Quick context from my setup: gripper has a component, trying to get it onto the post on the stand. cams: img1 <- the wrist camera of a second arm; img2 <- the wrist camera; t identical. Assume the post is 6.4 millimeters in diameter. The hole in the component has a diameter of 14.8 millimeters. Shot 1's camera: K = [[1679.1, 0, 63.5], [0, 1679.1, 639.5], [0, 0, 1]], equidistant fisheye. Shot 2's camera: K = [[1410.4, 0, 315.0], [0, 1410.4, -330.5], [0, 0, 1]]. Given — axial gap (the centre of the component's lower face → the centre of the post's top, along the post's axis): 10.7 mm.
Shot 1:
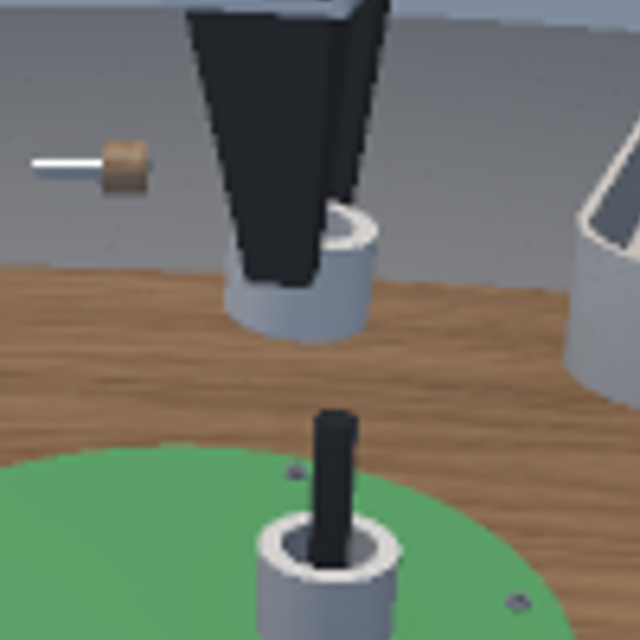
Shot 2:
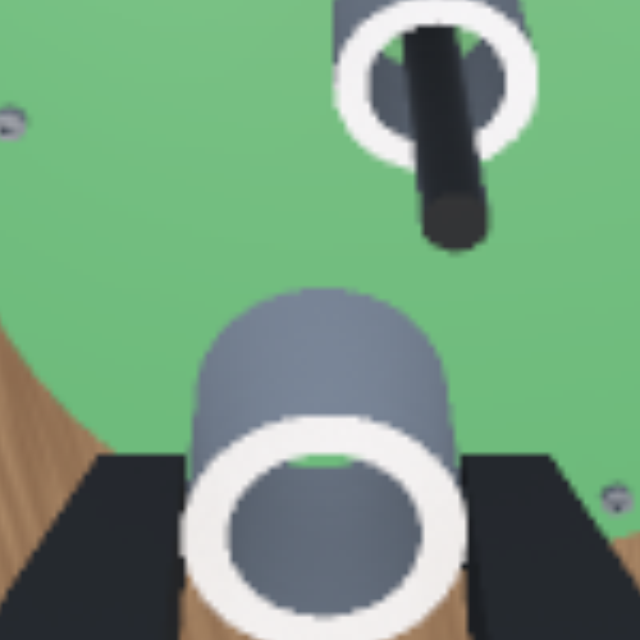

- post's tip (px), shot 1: x=336, y=417
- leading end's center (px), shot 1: x=295, y=312
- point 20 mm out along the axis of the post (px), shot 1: x=343, y=290
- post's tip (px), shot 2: x=456, y=223
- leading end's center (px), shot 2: x=321, y=395
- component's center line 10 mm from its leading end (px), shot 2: x=323, y=487
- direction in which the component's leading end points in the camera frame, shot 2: [-0.01, -0.23, 0.97]
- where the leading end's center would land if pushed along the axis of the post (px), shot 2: x=320, y=304
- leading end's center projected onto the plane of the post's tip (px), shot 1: x=292, y=376

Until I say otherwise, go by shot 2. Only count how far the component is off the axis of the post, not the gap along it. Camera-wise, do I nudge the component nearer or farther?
nearer

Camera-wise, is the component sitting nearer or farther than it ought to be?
farther

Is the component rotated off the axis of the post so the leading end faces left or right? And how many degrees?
1° left

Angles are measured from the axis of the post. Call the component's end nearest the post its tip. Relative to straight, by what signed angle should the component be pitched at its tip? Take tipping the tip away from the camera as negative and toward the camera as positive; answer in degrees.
+5°

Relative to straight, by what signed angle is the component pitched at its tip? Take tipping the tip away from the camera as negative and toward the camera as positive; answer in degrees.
-5°
